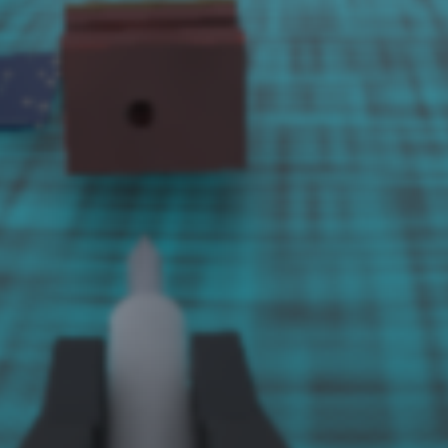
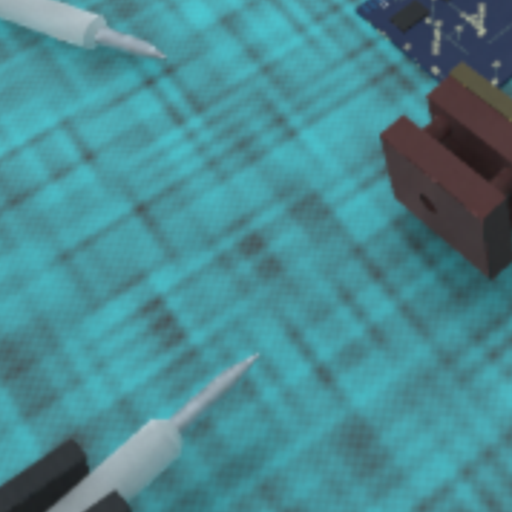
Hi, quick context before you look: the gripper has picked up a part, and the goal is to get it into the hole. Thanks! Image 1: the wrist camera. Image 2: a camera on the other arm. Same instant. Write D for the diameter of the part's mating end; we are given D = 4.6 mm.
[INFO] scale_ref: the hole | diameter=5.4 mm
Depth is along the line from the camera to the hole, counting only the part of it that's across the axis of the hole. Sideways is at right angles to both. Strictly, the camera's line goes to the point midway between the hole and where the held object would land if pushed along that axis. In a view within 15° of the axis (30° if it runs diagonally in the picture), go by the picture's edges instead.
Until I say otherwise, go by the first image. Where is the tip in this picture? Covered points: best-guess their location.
[144, 238]
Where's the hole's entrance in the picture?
[141, 113]
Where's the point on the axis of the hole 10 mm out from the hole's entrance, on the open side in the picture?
[141, 136]
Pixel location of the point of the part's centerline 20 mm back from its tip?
[147, 316]
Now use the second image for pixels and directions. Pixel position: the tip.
[258, 354]
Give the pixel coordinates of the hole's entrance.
[427, 203]
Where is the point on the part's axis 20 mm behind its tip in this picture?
[174, 429]
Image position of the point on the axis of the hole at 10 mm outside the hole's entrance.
[393, 234]
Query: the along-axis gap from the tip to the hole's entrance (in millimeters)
45.8
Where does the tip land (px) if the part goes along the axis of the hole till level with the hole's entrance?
[427, 203]
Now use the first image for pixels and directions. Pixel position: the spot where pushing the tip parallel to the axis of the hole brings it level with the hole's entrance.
[140, 113]
